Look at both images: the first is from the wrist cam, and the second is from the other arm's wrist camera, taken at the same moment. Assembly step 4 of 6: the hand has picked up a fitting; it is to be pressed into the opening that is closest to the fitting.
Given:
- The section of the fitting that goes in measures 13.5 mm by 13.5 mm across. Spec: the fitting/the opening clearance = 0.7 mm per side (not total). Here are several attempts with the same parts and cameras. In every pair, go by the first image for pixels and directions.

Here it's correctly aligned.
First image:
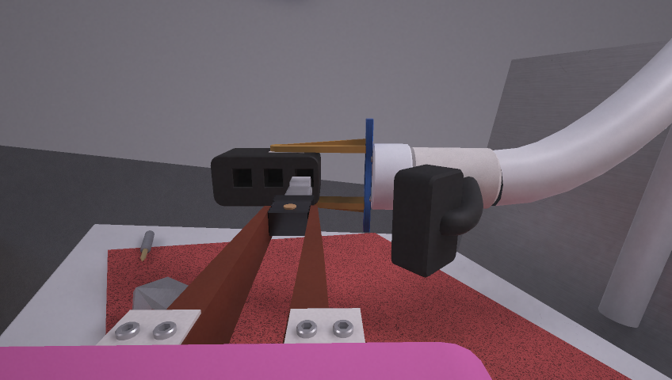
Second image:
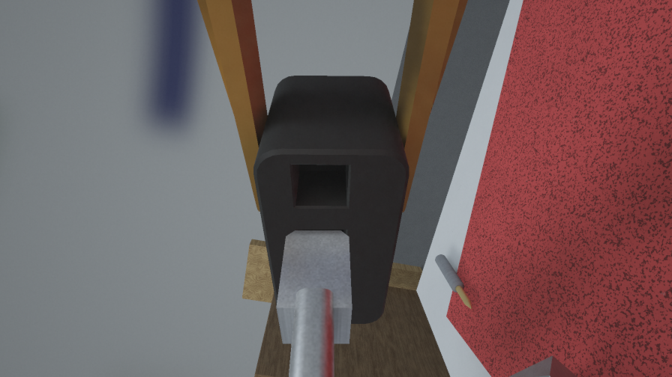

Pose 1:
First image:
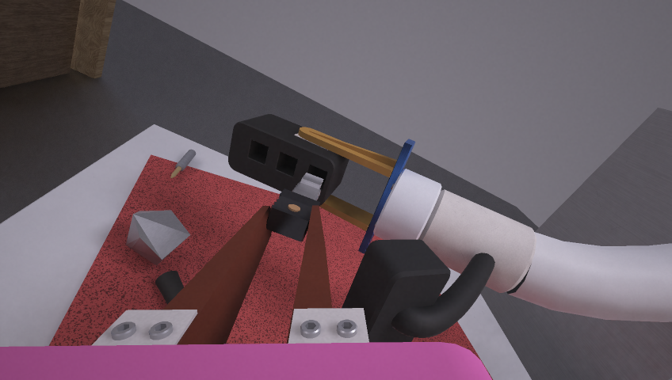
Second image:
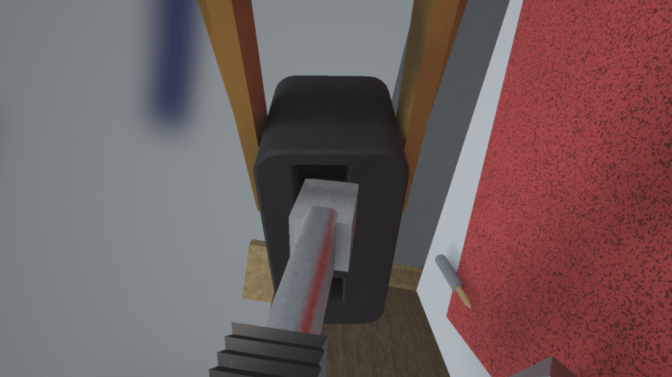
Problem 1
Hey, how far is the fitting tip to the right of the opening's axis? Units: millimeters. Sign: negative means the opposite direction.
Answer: -0.9
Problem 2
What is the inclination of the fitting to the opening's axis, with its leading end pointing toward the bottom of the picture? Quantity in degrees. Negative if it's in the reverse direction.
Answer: 5
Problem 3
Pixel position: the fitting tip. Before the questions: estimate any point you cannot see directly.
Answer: (312, 182)
